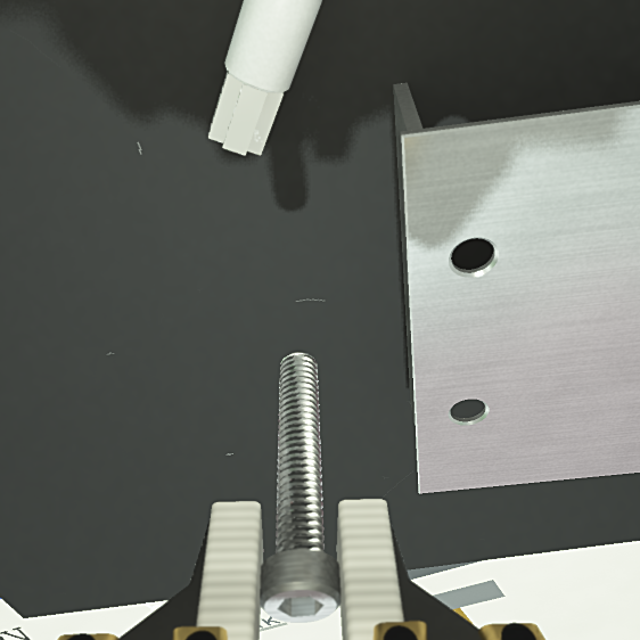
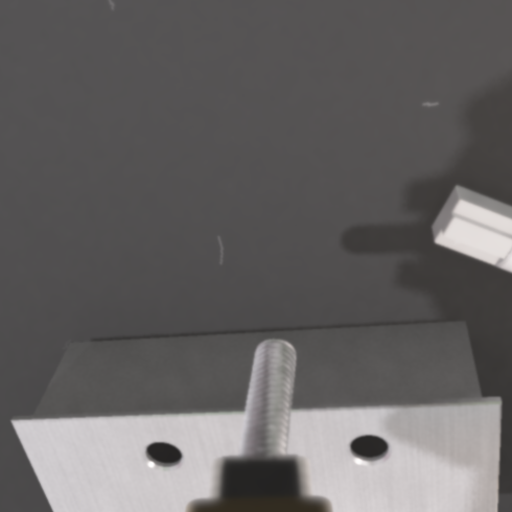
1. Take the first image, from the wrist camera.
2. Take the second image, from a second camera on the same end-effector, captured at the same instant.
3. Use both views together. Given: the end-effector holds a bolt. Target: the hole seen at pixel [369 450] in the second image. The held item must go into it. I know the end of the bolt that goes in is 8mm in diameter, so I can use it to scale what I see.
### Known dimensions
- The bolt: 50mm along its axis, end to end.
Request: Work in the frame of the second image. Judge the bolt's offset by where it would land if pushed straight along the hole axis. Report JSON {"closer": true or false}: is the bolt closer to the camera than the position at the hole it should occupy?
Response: {"closer": true}
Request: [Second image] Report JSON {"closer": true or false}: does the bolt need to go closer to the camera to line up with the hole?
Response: {"closer": false}
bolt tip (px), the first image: (298, 364)
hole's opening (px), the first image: (473, 257)
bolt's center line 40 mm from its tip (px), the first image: (300, 544)
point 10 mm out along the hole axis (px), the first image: (484, 289)
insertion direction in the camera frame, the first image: [-0.03, -0.63, 0.78]
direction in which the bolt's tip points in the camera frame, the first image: [-0.03, -0.63, 0.78]
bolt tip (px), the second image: (275, 353)
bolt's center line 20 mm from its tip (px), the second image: (265, 431)
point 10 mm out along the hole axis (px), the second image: (370, 486)
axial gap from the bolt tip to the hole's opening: 9.3 mm
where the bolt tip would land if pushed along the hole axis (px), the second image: (280, 322)
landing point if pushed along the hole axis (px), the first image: (298, 333)
